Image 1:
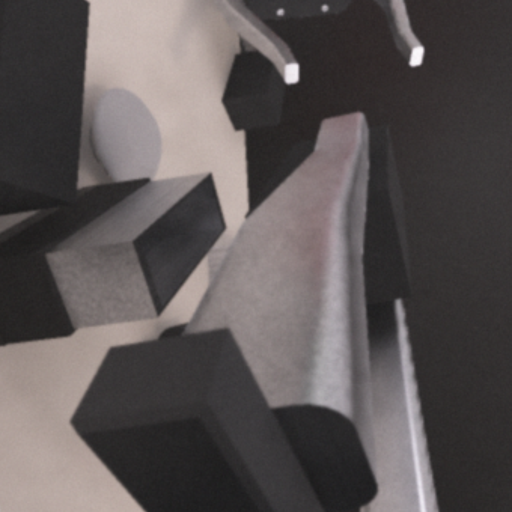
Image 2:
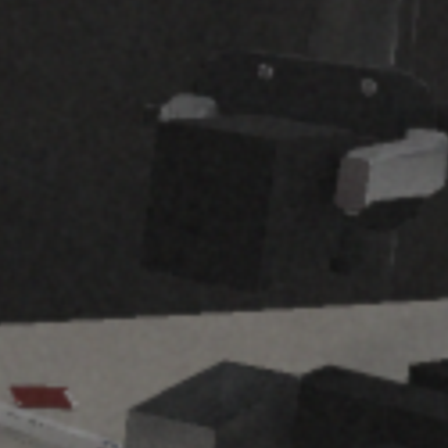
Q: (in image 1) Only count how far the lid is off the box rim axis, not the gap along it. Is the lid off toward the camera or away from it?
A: toward
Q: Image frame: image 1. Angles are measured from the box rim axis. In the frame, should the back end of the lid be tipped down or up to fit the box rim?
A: down
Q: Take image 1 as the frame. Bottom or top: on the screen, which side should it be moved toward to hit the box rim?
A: bottom
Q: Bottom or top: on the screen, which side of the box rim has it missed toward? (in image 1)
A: top
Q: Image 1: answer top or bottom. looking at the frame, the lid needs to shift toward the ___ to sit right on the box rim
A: bottom
